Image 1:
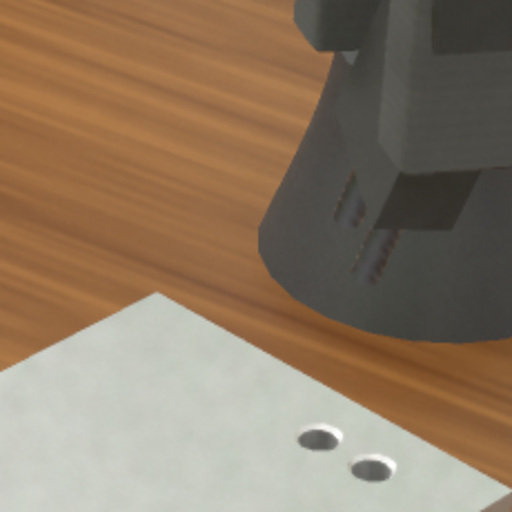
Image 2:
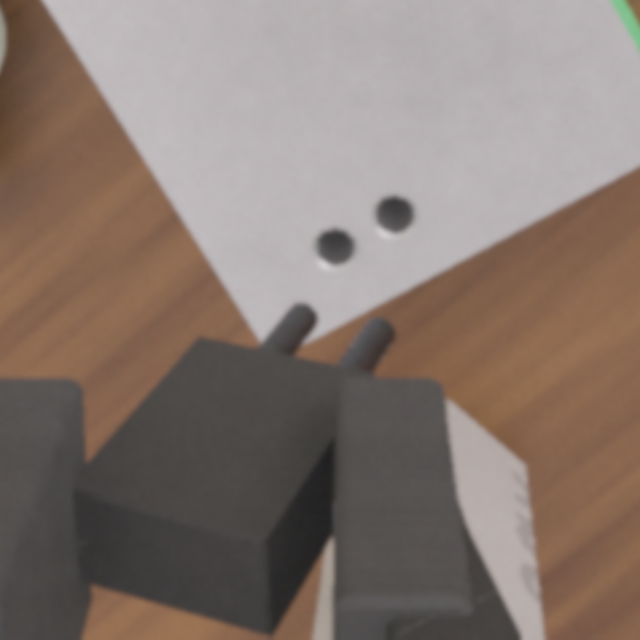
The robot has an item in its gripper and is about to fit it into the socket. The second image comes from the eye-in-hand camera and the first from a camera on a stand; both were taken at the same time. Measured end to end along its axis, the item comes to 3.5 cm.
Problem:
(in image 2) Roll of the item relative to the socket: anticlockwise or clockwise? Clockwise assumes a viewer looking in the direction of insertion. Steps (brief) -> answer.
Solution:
Across its tip, its midline runs from [289, 313] to [395, 334]
Matched to the socket, that would run from [298, 339] to [386, 307]
So it's rolled about 31° clockwise
Answer: Clockwise
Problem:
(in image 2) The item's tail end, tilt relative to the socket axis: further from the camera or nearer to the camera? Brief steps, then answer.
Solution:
Tip at [341, 323]
30 mm back along its center line: [195, 523]
If it were straight, that would be at [314, 489]
The difference has a component of 66.8 px further from the camera
At about 11.74 px/mm, that's 66.8 / 11.74 = 5.7 mm
Its tail end leans asin(5.7 / 30) = 11° that way, so its tip points nearer to the camera
Answer: Further
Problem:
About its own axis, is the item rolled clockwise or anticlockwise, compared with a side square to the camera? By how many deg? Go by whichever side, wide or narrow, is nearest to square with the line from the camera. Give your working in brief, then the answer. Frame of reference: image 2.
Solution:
Across its tip, its midline runs from [289, 313] to [395, 334]
Square to the camera, that would run from [296, 288] to [387, 359]
So it's rolled about 32° anticlockwise
Answer: Anticlockwise, 32 degrees
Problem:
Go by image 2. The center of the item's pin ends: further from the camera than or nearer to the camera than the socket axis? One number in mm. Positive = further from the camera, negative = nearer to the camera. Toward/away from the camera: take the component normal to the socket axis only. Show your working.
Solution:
Image 2: tip at [341, 323], socket at [364, 233]
Image 1: tip at [355, 245], socket at [345, 452]
Let g be the gap along the axis, d the offset away from image 2's camera, and s the offset to the right in image 2
s ≈ -0.9 mm
In image 2 it looks 8.9 mm out along the axis: 0.36 g + 0.93 d + 0.01 s = 8.9
In image 1 it looks 22.2 mm out along the axis: 0.83 g + 0.12 d + 0.55 s = 22.2
Solving: g = 27.5 mm, d = -1.1 mm
Answer: -1.1
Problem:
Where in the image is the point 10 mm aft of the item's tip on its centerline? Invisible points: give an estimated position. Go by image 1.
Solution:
[384, 184]
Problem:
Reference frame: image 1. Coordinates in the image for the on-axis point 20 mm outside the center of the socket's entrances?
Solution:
[359, 301]
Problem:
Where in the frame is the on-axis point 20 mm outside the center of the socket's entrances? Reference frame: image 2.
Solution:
[354, 303]
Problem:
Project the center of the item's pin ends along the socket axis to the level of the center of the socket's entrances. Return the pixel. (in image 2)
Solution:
[358, 222]
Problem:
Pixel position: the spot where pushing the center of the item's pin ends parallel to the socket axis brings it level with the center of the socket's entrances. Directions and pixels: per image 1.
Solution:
[336, 457]
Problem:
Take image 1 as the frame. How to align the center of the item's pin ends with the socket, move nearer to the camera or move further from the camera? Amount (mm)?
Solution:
Further, 1.2 mm
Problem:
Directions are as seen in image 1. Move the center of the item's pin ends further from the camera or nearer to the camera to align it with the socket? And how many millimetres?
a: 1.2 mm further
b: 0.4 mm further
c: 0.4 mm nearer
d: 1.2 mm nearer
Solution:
a
